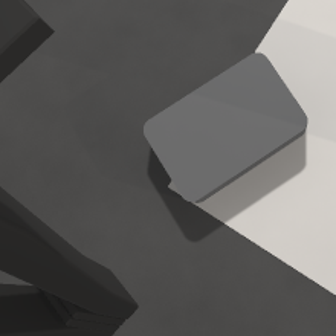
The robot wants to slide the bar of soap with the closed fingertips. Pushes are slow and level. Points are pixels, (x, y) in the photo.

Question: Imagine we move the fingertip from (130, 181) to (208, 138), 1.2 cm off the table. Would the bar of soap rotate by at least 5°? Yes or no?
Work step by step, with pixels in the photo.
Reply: In the photo, it goes mostly right.
The center of mass is at (227, 128).
The push's line passes through the center of mass.
Pushing right, through the center of mass, slides it with almost no turn.
Answer: No
